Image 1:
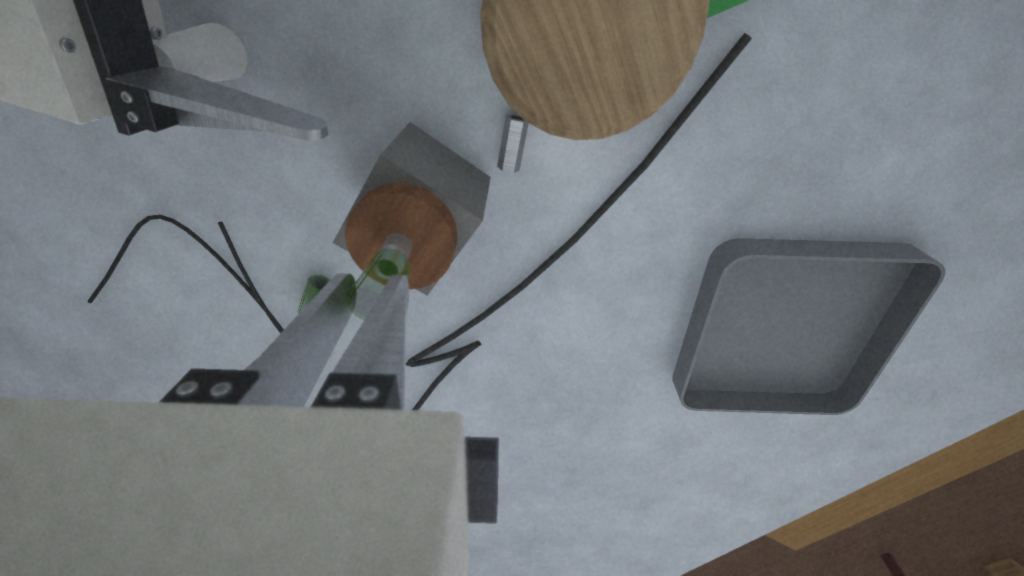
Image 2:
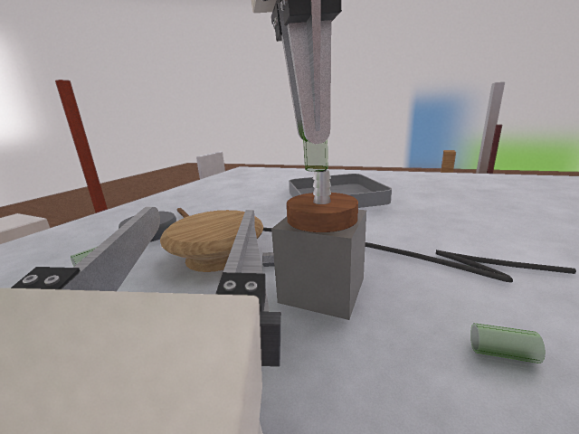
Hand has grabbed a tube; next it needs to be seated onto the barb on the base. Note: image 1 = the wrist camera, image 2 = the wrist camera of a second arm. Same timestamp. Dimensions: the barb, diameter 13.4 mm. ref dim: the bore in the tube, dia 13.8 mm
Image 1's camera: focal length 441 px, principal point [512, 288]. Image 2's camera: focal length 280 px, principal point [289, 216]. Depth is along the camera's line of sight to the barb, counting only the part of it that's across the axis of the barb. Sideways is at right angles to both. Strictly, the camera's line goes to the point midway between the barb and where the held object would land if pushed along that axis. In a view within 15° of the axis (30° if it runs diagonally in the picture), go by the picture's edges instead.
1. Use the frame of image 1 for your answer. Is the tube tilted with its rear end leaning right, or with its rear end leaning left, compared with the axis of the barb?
left

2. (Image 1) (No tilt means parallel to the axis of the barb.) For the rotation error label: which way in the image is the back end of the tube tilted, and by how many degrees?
Left, 4°

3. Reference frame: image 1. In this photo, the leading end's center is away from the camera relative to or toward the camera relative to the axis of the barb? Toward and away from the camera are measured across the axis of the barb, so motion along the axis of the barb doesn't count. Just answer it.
toward

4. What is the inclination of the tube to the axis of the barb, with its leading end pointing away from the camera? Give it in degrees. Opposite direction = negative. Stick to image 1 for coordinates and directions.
1
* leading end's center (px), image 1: [392, 265]
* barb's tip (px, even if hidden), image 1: [386, 269]
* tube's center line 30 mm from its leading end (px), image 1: [368, 302]
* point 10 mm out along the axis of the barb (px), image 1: [380, 281]
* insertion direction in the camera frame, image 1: [0.02, -0.55, 0.83]
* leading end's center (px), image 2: [316, 168]
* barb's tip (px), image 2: [321, 170]
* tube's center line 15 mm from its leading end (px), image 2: [315, 147]
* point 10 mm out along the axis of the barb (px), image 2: [321, 156]
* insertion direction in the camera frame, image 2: [0.05, 0.94, 0.34]
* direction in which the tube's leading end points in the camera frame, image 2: [0.08, 0.91, 0.40]
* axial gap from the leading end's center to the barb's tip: 1.1 mm
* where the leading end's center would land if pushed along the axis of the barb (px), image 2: [316, 170]
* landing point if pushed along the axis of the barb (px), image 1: [393, 264]

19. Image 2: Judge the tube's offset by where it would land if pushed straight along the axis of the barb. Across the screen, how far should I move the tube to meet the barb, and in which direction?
3.7 mm to the right

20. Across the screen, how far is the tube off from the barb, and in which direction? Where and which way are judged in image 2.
3.7 mm to the left
